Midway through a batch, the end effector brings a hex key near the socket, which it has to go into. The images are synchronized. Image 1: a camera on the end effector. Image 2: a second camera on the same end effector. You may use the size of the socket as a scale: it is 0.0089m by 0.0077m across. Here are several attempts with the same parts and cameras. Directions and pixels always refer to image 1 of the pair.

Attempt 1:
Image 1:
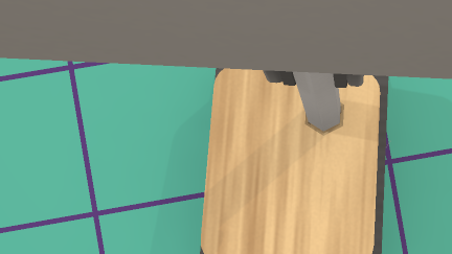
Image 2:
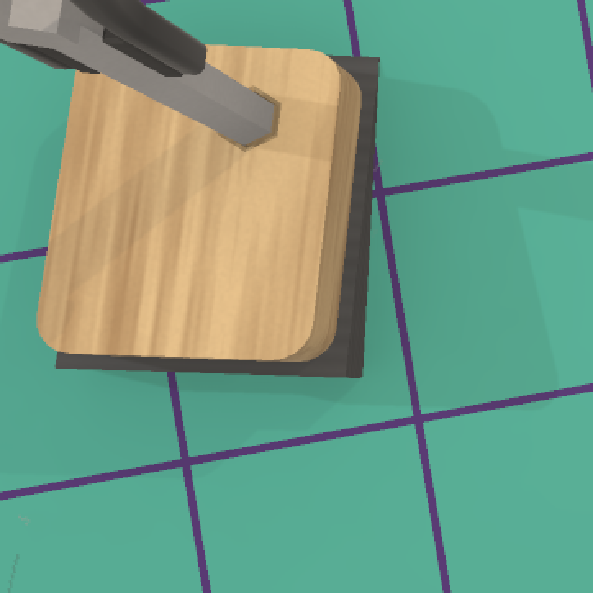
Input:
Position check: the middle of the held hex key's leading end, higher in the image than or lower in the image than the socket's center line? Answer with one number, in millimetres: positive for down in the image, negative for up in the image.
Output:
0.0
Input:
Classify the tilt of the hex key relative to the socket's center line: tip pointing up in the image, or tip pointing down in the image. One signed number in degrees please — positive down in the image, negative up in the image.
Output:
0
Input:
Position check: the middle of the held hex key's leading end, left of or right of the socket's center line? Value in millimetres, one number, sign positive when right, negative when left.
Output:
0.0
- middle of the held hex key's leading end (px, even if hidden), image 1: (324, 114)
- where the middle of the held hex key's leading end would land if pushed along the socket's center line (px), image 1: (324, 114)
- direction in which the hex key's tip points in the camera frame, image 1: [-0.06, 0.21, 0.98]

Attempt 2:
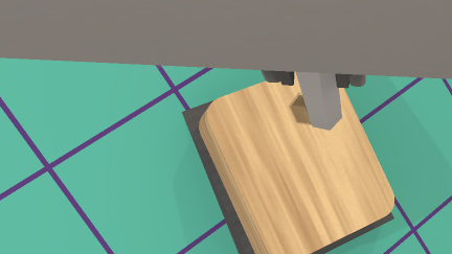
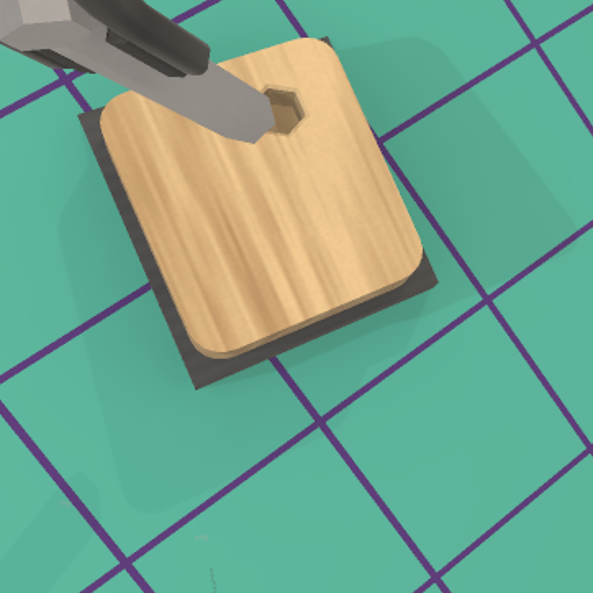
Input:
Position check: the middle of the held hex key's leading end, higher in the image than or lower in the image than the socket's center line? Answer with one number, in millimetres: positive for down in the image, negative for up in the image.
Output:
10.0
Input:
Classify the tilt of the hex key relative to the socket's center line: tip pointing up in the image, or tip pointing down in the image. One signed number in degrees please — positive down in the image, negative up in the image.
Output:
-5
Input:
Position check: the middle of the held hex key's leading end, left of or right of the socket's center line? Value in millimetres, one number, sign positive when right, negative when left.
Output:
-4.1
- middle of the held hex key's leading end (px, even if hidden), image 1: (324, 114)
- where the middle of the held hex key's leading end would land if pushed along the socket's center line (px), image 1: (290, 142)
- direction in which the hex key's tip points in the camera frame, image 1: [-0.06, 0.21, 0.98]

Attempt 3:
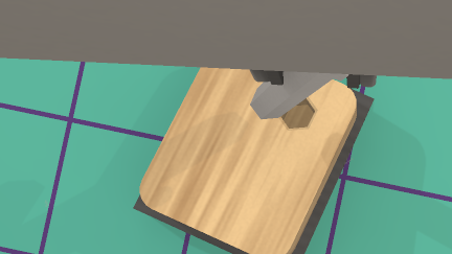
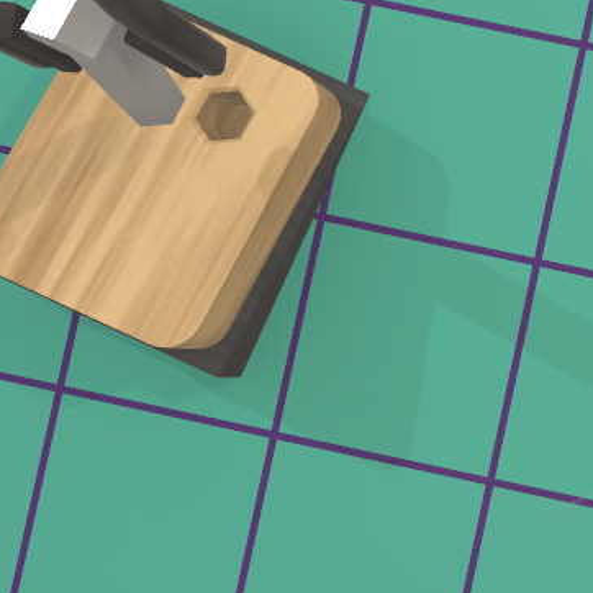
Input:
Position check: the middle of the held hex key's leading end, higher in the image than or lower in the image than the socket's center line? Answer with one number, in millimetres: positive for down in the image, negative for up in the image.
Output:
0.1
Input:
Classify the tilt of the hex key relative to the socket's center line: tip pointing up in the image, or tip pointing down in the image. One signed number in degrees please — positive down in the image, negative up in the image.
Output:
-2
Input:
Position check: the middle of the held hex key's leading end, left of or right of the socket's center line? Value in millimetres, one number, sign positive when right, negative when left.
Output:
-5.9
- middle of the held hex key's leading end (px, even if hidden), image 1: (267, 103)
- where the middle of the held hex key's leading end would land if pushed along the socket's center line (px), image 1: (272, 112)
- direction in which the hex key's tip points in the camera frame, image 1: [-0.35, 0.14, 0.93]
